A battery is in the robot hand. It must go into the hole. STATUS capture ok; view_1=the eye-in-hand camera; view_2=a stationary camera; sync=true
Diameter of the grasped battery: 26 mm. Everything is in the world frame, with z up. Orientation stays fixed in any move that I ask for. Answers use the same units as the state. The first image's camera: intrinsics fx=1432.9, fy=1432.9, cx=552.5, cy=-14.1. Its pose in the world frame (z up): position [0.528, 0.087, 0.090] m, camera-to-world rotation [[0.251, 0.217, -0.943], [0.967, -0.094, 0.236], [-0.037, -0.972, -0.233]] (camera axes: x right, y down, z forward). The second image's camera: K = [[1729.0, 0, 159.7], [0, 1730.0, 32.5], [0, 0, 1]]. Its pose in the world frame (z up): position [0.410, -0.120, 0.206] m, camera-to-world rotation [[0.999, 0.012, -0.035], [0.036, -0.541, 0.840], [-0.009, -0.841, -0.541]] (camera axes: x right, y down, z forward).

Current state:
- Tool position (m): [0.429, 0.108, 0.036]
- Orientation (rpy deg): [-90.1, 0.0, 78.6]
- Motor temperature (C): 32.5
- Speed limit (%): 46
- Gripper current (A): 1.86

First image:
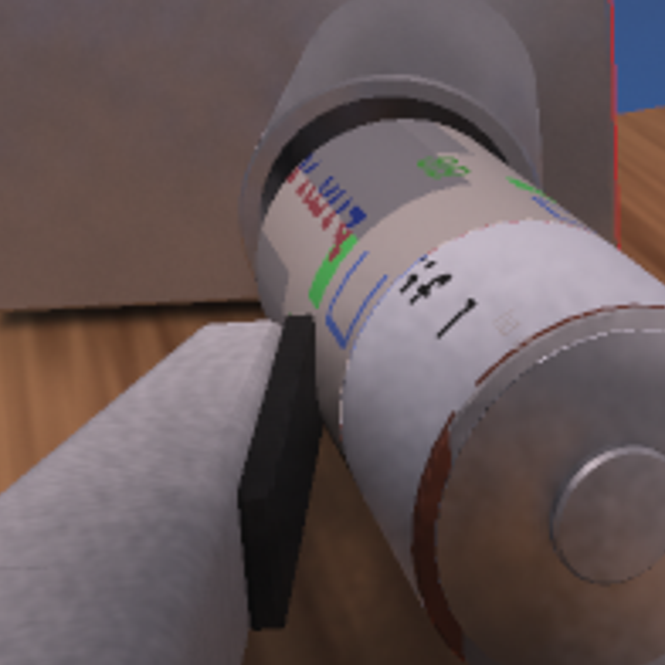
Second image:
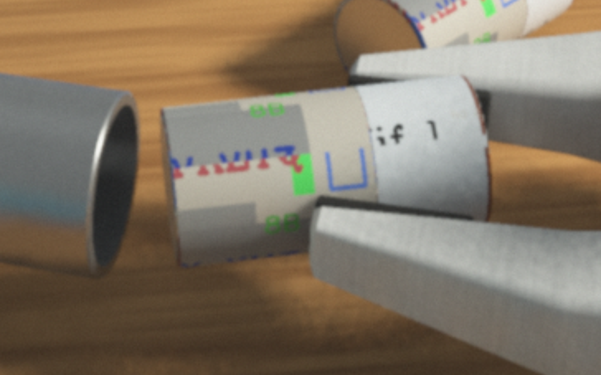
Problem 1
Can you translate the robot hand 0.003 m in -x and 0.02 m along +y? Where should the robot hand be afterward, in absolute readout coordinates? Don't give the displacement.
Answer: [0.426, 0.128, 0.036]
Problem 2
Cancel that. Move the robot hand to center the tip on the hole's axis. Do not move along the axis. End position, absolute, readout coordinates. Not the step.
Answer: [0.429, 0.107, 0.035]
